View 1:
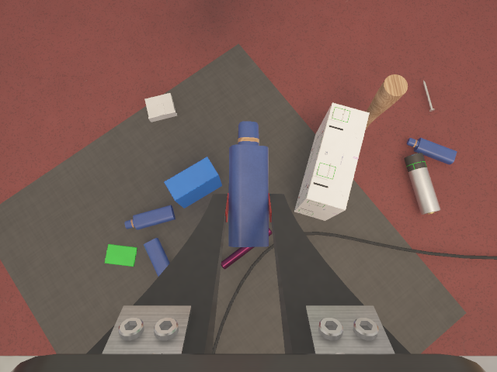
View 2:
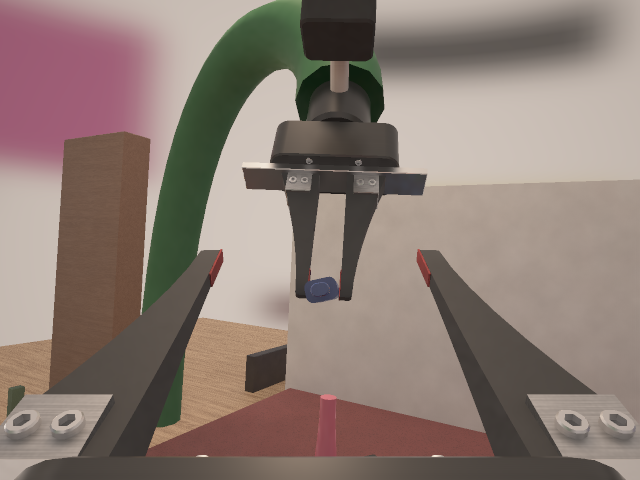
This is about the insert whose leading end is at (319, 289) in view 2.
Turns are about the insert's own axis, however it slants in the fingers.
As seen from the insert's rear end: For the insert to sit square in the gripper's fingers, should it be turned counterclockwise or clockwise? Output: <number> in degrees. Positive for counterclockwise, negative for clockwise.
15

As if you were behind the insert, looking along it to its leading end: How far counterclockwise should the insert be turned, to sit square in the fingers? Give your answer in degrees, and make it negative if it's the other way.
15

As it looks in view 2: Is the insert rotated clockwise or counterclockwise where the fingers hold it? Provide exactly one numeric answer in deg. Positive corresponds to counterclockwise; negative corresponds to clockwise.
15

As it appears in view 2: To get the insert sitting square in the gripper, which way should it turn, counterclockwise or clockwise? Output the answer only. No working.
Clockwise
